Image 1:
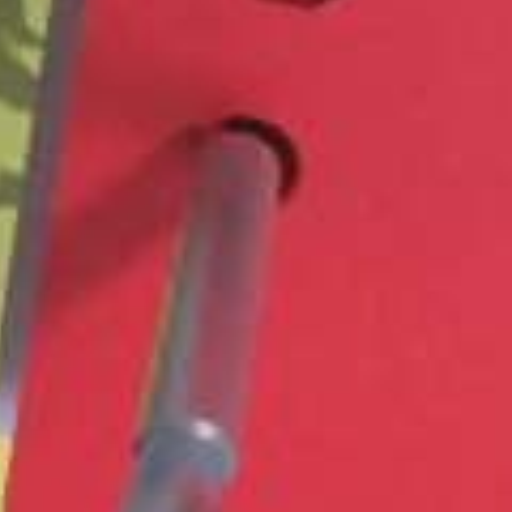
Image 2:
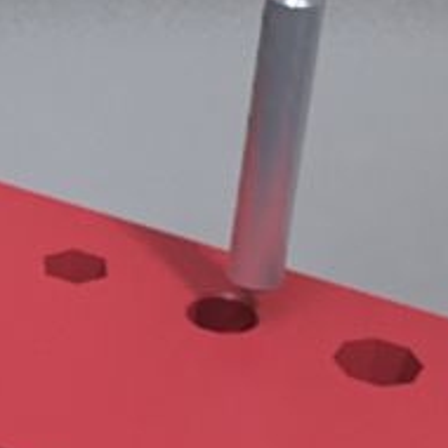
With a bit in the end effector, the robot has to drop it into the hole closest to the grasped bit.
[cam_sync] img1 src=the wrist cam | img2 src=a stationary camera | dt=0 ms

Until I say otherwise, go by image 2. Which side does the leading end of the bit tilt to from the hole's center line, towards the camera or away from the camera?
towards
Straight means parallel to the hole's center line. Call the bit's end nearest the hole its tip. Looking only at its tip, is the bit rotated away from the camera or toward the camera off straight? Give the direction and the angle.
Toward the camera, 2°
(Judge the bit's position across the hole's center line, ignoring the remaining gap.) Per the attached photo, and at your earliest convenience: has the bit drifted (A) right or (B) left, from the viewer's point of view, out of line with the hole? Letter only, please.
A
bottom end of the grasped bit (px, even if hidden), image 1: (237, 166)
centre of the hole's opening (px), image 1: (244, 167)
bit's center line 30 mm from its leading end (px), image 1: (184, 458)
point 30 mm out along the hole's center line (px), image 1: (213, 454)
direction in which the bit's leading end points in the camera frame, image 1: [0.03, -0.68, 0.74]
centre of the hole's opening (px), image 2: (222, 312)
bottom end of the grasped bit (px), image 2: (253, 281)
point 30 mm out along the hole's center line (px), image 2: (256, 35)
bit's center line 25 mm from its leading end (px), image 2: (288, 45)
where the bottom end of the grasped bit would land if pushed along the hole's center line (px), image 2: (249, 317)
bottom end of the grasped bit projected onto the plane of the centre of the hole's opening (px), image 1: (241, 132)
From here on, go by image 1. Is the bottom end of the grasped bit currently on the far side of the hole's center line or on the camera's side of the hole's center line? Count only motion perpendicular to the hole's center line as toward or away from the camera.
camera's side
